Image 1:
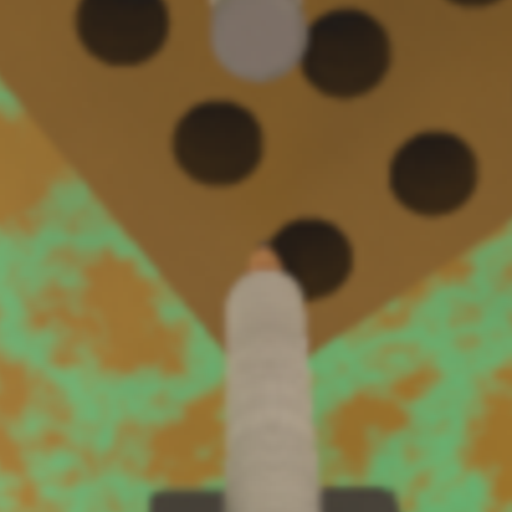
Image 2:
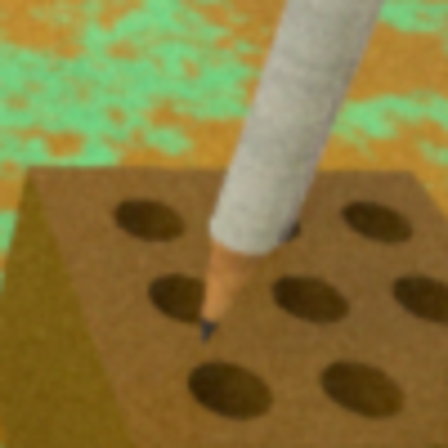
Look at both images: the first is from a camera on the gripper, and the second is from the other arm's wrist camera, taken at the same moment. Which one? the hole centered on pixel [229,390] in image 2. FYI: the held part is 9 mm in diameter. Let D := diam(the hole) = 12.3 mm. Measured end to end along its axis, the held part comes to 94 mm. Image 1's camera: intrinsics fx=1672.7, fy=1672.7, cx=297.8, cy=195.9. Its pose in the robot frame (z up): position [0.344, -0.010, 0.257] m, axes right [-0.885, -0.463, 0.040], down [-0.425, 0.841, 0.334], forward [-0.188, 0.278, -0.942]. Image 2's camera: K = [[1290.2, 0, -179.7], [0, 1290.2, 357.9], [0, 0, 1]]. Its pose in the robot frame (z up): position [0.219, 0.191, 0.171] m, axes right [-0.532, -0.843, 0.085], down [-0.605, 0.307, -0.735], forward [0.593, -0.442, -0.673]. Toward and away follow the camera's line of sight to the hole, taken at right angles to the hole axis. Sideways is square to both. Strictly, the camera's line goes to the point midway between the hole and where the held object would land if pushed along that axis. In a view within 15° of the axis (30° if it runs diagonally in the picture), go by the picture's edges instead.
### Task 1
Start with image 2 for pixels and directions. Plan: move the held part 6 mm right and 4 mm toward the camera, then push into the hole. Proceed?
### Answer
Yes. It's already straight, so go ahead.
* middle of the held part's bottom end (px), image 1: (263, 243)
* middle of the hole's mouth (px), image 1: (309, 259)
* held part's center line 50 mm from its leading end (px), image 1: (270, 421)
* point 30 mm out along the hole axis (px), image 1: (320, 352)
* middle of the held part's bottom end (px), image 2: (203, 341)
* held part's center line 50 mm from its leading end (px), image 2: (316, 35)
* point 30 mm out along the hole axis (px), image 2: (298, 223)
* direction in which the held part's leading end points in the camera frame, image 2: [-0.07, 0.73, 0.68]
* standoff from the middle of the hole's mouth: 3 mm
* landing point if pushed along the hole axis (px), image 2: (196, 358)
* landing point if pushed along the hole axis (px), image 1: (262, 233)
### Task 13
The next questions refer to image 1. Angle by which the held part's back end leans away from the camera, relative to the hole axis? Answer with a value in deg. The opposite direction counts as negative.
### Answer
1
